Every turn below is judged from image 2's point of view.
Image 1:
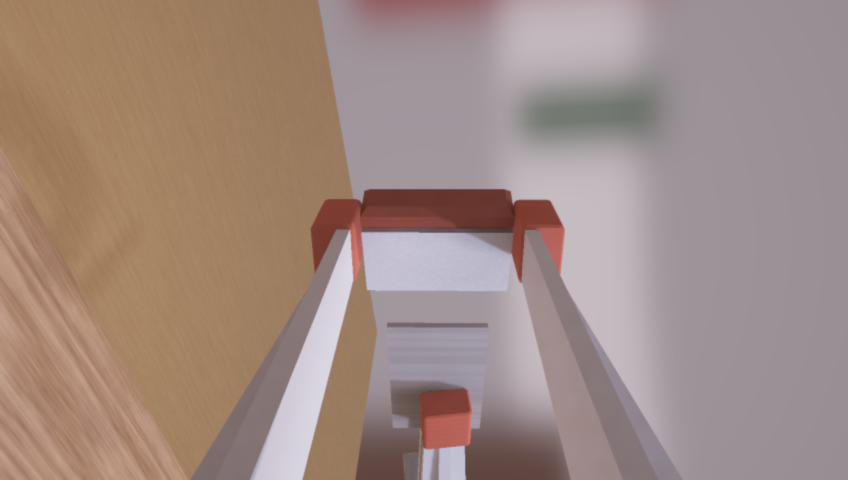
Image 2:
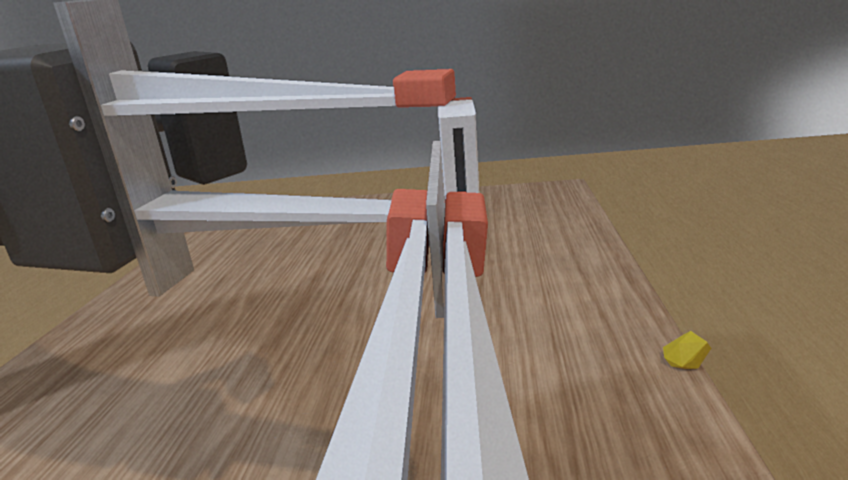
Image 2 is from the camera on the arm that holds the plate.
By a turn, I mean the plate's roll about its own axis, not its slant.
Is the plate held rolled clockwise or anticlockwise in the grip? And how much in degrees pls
Anticlockwise, 6 degrees
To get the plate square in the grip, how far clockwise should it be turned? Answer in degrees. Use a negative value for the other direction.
6
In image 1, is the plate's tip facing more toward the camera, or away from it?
Toward
